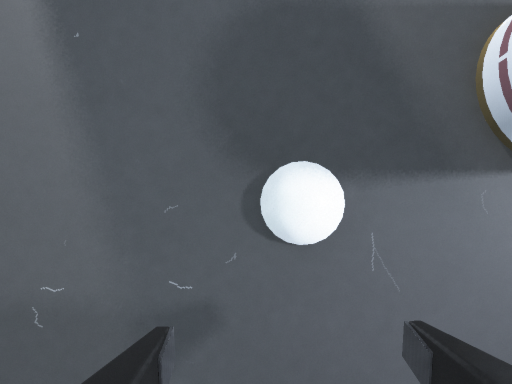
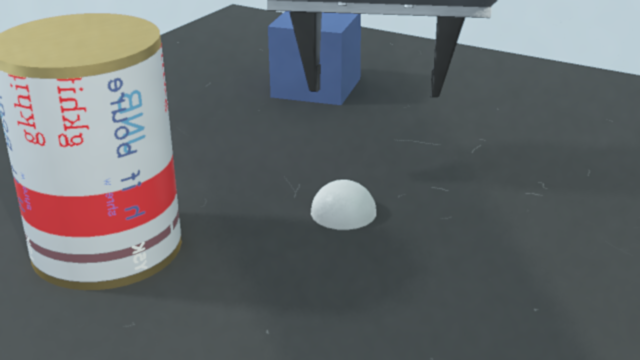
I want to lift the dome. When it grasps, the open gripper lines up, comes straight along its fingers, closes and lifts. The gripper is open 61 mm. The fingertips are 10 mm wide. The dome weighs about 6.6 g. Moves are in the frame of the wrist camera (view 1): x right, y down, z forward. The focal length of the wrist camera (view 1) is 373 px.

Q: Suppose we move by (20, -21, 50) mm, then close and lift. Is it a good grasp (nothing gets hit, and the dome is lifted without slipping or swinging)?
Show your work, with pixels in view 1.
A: Open fingertips: (251, 239) and (403, 237)
Their height above the table: 5 mm
Way in: clear.
The fingers overlap it by 6 mm from their tips.
They only catch its edge, so the first finger pushes it aside.
Answer: No

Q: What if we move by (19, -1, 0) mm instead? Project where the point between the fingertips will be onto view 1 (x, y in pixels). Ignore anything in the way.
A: (361, 337)

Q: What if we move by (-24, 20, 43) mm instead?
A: (215, 347)

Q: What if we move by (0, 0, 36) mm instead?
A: (280, 301)
